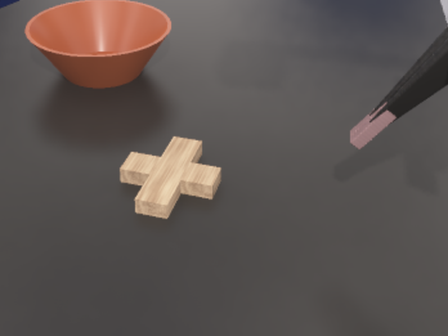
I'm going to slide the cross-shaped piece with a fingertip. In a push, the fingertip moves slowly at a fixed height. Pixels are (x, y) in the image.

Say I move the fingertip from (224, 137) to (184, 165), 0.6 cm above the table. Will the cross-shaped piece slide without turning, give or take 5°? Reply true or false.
false
